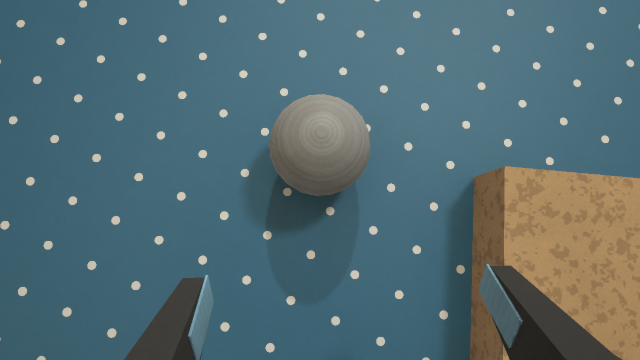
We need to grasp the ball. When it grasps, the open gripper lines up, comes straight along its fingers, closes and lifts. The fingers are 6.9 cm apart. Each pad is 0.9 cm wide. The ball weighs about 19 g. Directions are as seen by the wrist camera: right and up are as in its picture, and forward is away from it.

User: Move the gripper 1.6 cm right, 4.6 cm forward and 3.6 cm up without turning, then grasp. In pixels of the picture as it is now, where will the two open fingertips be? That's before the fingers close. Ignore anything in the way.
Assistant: [289, 155] and [470, 150]

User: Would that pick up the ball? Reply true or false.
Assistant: false

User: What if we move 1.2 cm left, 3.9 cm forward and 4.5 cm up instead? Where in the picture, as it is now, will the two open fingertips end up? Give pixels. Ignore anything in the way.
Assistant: [209, 128] and [402, 123]

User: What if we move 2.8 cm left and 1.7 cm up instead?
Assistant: [100, 221] and [374, 212]

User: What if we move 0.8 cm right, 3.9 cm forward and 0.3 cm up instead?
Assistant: [266, 246] and [457, 240]

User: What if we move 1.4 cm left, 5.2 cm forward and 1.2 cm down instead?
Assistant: [214, 279] and [389, 272]

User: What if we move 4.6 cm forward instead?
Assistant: [247, 252] and [429, 245]

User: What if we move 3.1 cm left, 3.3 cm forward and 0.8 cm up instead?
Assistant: [147, 237] and [349, 230]
